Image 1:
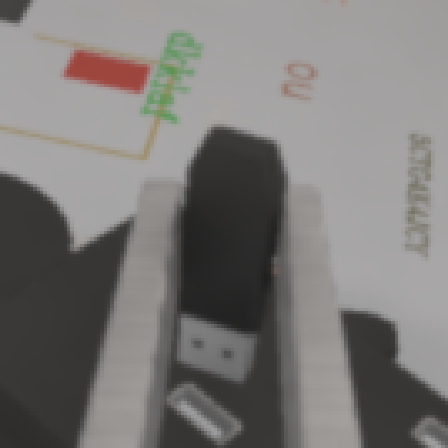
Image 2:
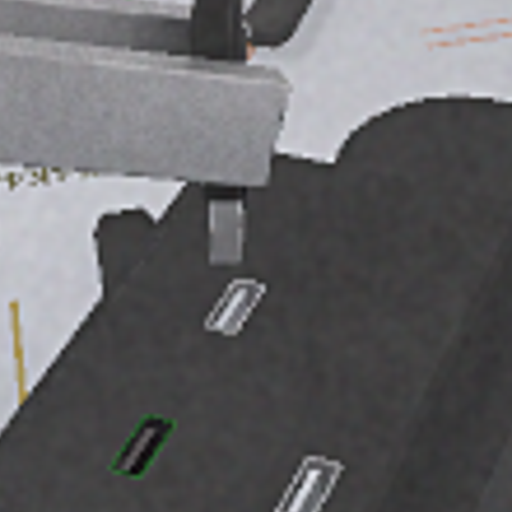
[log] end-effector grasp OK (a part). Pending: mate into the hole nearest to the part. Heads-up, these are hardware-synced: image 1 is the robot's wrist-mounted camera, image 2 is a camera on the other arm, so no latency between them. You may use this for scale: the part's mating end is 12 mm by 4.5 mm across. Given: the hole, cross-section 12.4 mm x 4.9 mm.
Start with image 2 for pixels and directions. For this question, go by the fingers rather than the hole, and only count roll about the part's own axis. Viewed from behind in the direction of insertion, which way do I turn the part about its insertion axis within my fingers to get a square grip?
Anticlockwise

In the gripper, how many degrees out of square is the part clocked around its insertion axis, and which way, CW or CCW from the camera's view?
20° CW

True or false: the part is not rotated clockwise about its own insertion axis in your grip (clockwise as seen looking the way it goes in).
False

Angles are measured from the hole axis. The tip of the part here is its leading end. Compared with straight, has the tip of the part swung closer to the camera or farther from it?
closer

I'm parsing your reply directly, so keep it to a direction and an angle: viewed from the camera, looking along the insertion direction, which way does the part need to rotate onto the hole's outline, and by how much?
clockwise 20°

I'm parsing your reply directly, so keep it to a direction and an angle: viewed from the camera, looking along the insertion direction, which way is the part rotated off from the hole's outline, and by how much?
counterclockwise 20°

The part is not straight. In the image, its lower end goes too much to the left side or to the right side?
left

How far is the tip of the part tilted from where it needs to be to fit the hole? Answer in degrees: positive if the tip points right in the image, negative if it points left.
-2°
